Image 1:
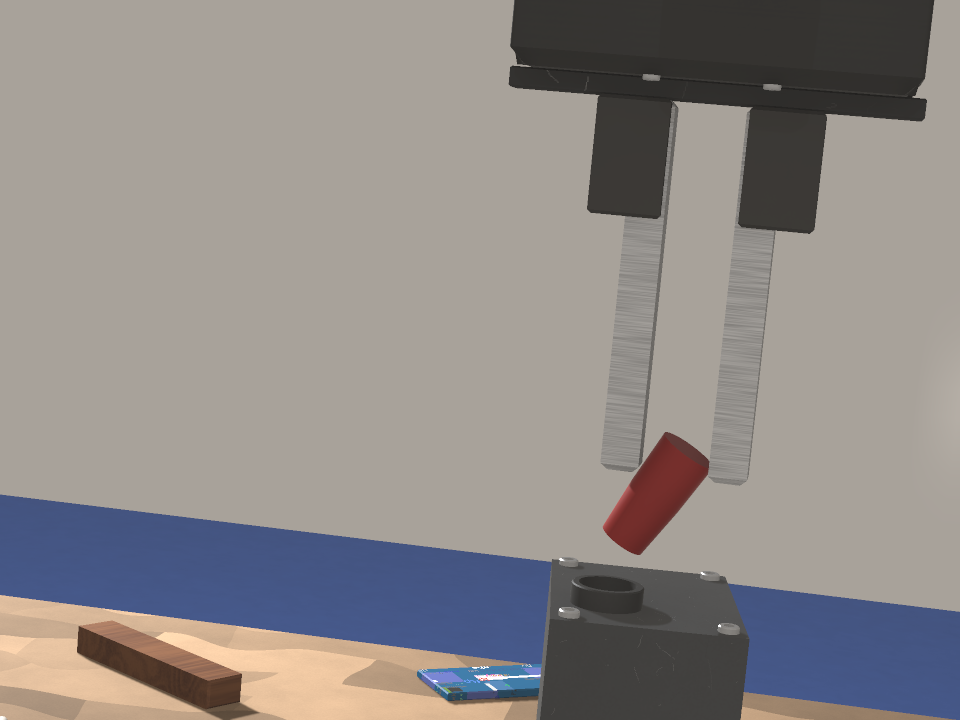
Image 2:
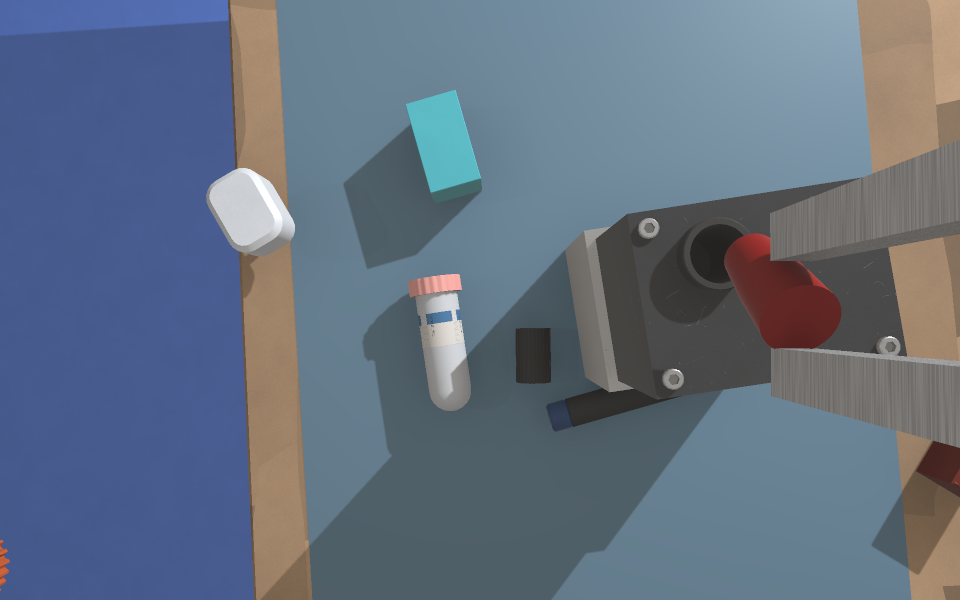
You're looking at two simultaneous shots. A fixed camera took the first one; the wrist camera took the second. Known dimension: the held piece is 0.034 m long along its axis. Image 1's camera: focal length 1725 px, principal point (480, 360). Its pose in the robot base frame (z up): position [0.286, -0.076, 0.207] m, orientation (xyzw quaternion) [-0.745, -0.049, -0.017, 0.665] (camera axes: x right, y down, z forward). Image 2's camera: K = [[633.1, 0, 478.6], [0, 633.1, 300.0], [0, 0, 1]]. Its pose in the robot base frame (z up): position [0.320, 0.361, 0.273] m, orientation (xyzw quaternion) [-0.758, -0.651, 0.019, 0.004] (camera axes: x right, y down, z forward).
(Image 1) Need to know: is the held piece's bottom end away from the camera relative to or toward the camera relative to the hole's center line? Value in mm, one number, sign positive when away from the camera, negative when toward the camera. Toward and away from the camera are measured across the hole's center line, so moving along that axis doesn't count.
3.4
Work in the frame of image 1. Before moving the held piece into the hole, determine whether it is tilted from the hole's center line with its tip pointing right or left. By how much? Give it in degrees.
Left, 30°
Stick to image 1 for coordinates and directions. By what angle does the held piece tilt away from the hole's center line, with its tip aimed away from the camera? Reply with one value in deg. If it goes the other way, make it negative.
5
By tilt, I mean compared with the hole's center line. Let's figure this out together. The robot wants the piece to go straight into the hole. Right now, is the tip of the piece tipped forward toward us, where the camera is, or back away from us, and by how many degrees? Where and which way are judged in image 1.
Back away from us, 5 degrees.
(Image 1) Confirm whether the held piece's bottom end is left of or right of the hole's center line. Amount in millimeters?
Right, 2.8 mm
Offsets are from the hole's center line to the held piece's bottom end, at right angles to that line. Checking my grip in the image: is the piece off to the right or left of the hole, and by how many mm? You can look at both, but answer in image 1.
Right, 2.8 mm
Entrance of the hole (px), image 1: (608, 583)
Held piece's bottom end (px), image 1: (621, 539)
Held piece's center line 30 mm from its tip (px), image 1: (680, 461)
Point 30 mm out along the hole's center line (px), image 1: (618, 485)
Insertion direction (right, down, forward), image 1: [-0.09, 0.99, 0.11]
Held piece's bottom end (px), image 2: (750, 257)
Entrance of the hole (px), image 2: (720, 253)
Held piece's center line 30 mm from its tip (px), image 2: (793, 311)
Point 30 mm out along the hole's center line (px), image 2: (763, 240)
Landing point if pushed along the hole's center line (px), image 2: (732, 262)
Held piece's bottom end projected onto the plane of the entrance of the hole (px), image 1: (617, 582)
